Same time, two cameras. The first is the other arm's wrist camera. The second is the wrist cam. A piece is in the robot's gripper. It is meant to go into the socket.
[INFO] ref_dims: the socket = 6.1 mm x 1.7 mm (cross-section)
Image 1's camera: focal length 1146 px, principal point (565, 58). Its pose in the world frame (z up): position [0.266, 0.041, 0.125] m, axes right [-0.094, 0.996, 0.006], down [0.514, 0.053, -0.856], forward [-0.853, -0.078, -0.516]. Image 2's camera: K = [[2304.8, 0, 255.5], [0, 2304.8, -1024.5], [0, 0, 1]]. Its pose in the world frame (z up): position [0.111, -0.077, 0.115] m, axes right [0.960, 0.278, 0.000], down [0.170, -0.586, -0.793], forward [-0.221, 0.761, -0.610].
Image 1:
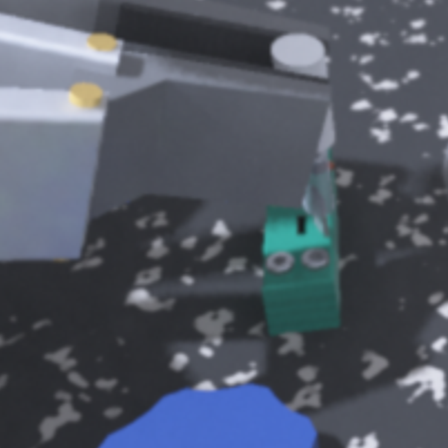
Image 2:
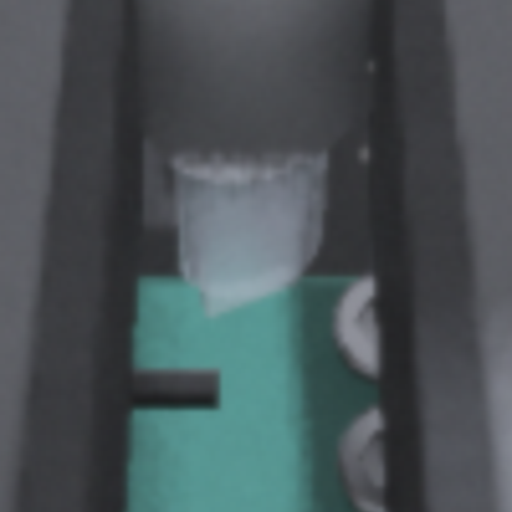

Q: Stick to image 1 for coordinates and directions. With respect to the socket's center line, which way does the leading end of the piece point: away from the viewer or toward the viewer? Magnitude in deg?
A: Away, 1 deg
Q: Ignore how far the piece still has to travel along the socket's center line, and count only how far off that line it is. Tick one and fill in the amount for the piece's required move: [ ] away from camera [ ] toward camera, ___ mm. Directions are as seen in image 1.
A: Away from camera, 5.1 mm
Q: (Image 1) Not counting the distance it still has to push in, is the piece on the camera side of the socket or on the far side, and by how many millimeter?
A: On the camera side, 5.1 mm.
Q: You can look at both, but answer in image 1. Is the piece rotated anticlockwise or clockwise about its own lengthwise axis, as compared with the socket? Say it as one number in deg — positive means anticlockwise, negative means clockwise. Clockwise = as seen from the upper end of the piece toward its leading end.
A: 20
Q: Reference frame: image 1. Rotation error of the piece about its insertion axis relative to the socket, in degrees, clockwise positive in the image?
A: -20
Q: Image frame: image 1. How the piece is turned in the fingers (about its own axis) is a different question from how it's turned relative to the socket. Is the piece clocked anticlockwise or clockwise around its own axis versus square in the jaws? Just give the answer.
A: Anticlockwise
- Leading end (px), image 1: (322, 229)
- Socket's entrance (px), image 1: (301, 224)
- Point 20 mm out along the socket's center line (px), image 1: (290, 143)
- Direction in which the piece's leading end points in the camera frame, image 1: [-0.01, 0.85, 0.53]
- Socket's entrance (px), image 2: (162, 389)
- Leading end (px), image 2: (249, 292)
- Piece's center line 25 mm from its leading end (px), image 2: (254, 64)
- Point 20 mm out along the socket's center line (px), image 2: (152, 219)
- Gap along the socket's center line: 1.9 mm
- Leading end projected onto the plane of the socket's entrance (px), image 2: (249, 307)
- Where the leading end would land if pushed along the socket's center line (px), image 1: (323, 237)
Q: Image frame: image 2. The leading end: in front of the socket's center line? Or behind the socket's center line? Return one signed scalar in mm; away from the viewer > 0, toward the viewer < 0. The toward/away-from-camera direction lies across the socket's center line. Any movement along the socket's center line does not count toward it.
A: 4.0
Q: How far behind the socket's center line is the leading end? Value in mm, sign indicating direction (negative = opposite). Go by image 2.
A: 4.0
